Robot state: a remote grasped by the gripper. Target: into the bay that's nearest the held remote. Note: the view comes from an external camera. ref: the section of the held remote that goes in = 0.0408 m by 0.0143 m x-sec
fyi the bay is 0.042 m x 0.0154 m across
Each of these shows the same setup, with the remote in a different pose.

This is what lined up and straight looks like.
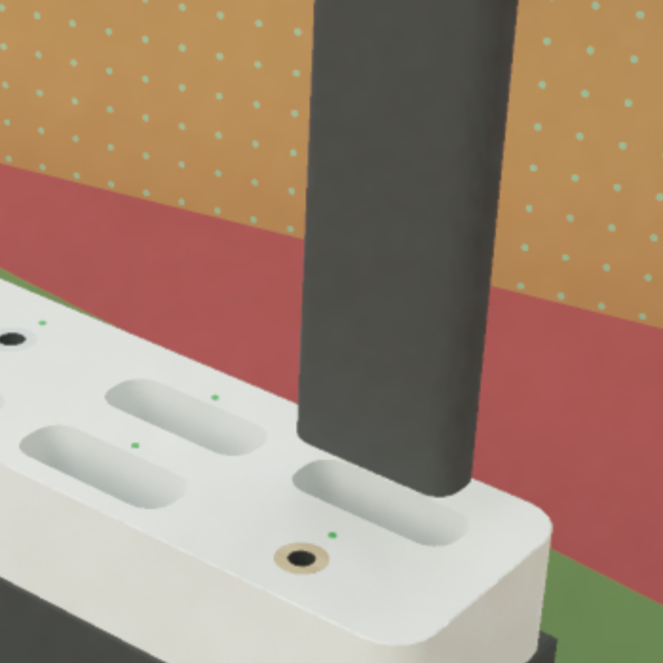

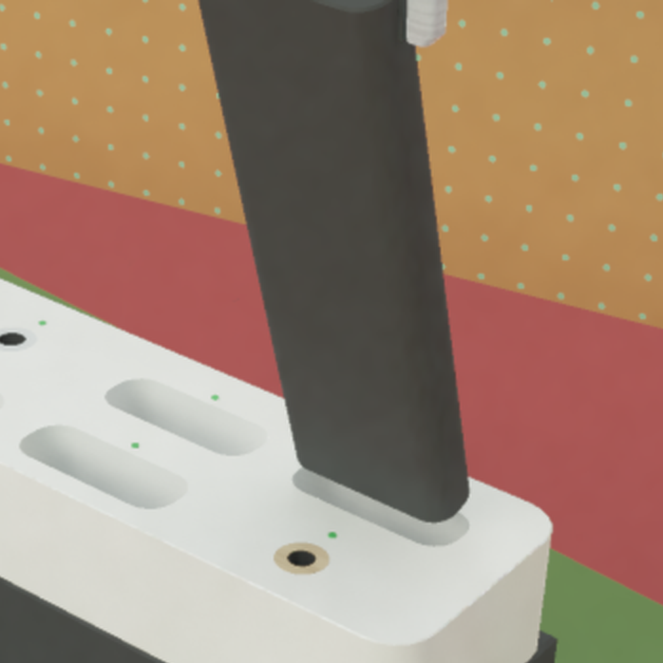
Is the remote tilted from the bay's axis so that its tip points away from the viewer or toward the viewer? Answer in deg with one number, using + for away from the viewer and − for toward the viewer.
15.3

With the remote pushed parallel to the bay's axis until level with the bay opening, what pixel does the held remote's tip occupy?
(380,501)

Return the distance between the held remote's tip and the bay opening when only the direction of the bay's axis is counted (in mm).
7.0 mm

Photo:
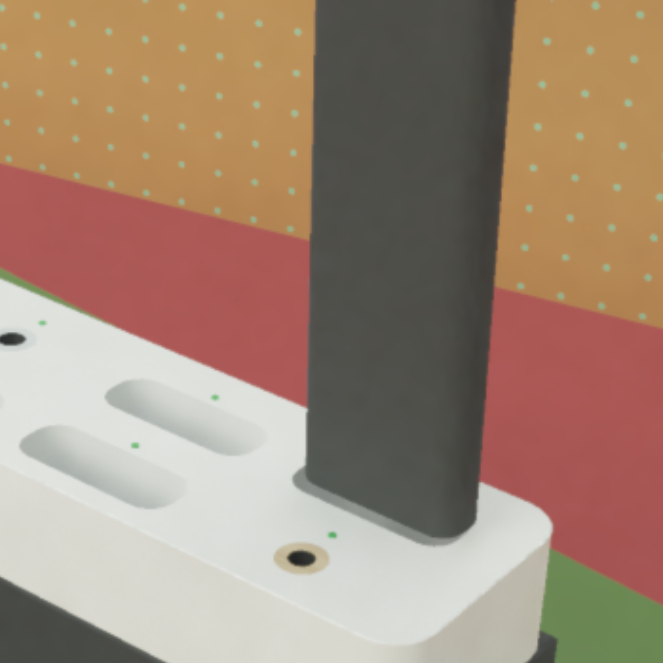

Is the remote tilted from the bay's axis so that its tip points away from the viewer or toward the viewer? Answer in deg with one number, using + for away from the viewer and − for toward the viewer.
-0.7

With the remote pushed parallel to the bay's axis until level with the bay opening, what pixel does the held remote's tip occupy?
(389,505)

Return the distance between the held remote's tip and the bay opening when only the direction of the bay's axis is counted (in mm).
2.1 mm

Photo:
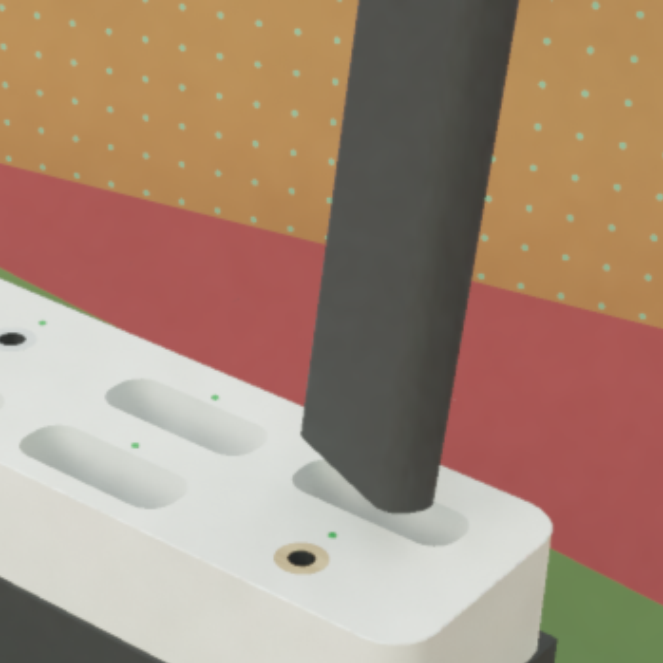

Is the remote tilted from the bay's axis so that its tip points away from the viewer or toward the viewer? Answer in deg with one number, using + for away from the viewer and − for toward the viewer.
-5.8

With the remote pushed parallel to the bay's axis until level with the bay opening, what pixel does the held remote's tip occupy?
(362,504)

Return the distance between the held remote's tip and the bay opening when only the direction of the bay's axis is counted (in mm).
9.1 mm
